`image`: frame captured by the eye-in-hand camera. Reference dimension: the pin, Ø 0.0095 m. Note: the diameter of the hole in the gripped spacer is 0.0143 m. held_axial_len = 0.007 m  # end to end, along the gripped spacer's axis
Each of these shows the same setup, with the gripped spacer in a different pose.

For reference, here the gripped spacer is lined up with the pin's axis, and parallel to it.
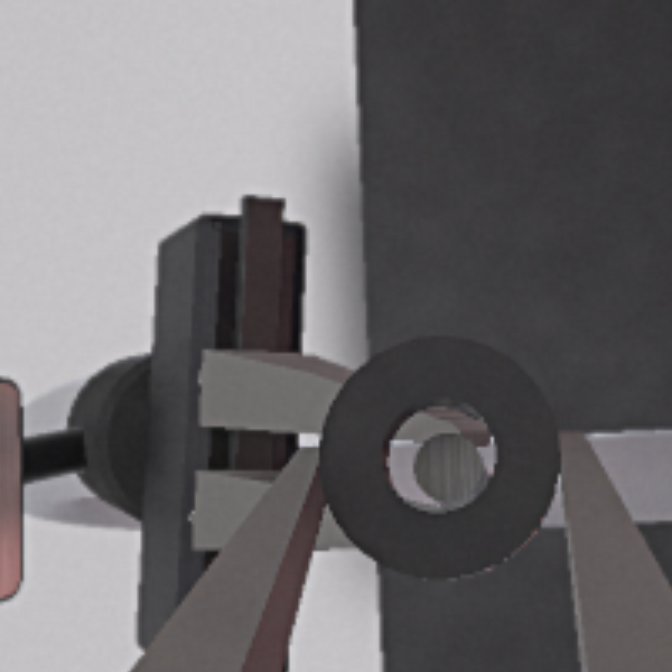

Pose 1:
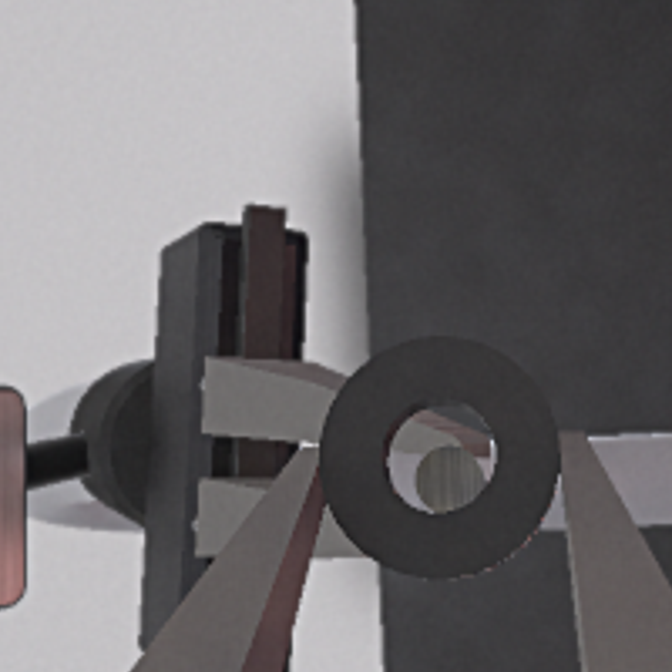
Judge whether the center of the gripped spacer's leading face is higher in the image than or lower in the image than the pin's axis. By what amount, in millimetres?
higher, 2 mm
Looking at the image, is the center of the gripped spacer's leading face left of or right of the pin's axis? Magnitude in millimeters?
0 mm
